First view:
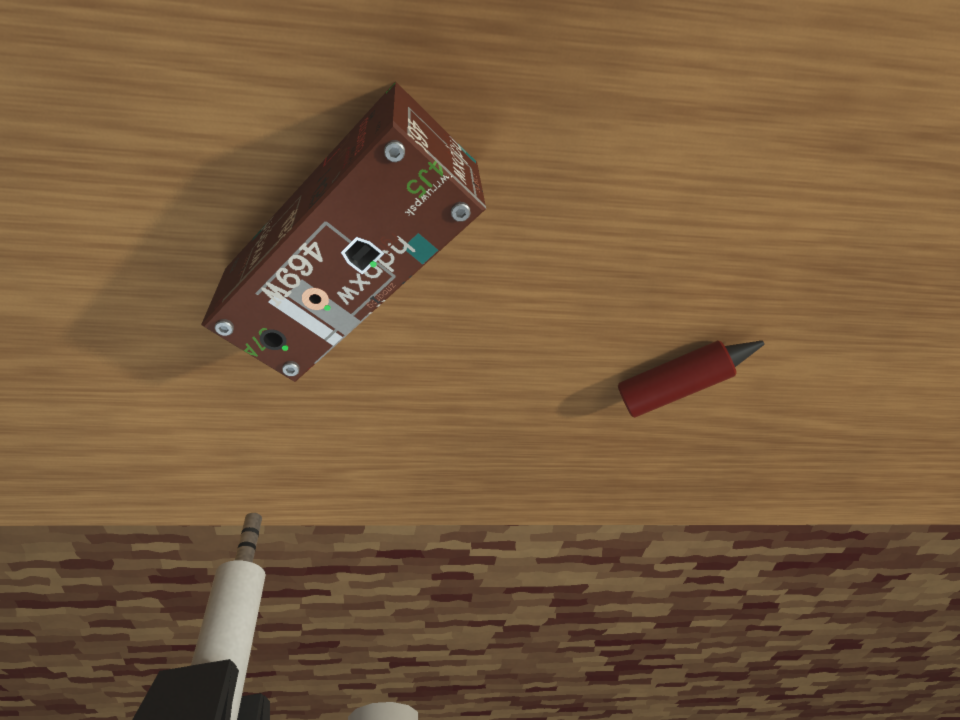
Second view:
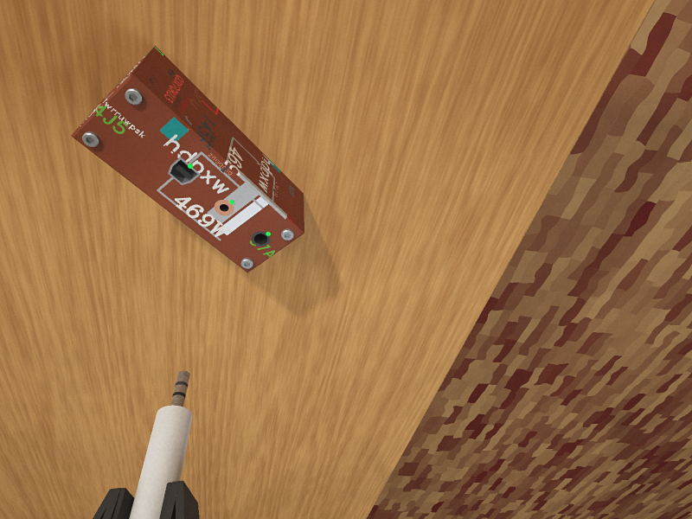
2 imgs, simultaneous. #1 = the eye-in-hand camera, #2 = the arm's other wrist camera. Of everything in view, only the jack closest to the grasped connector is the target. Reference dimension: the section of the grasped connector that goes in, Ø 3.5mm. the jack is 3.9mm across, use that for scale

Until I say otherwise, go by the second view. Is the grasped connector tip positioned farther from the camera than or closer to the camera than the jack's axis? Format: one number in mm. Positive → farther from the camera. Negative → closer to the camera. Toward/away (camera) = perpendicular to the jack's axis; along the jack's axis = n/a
3

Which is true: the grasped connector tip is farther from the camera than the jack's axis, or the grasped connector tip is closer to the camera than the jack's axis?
farther

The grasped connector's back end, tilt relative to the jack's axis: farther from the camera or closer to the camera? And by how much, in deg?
0°
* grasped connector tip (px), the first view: (254, 515)
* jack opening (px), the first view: (315, 299)
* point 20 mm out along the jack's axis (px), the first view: (307, 337)
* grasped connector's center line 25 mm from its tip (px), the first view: (228, 627)
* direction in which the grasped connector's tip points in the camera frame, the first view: [-0.08, -0.64, 0.77]
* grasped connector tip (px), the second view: (184, 373)
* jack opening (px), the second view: (224, 207)
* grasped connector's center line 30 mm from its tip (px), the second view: (161, 473)
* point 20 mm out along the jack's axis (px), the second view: (218, 235)
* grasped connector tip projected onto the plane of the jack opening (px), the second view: (220, 213)
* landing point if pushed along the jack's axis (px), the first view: (305, 295)
